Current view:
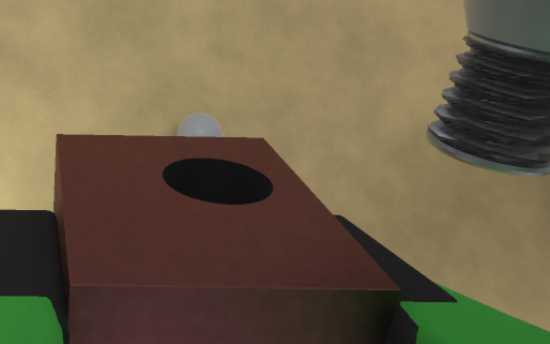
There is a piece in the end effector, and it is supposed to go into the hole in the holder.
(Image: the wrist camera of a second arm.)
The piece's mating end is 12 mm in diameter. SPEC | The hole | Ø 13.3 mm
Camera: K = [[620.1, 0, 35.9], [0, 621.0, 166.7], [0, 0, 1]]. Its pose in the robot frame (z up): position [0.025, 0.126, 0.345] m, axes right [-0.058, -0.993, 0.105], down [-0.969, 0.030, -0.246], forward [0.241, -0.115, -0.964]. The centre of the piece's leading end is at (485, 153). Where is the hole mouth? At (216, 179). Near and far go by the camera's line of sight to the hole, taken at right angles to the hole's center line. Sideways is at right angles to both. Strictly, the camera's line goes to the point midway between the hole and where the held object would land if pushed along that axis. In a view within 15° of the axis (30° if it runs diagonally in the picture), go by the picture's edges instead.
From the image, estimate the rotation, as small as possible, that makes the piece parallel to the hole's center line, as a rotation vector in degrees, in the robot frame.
[-3, 2, 4]
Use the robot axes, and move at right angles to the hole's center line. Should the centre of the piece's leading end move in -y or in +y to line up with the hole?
+y
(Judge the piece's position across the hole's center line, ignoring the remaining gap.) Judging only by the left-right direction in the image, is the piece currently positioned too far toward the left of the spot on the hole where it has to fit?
No
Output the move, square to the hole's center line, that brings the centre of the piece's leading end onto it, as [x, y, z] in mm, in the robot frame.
[7.9, 23.1, -9.8]
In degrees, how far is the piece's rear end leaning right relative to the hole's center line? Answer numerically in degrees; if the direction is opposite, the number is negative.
4.9
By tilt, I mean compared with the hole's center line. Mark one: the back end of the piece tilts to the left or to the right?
right
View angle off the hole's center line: 65.8 deg
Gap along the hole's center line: 8.2 mm
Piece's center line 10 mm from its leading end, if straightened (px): (518, 59)
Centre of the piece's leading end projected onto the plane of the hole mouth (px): (461, 222)
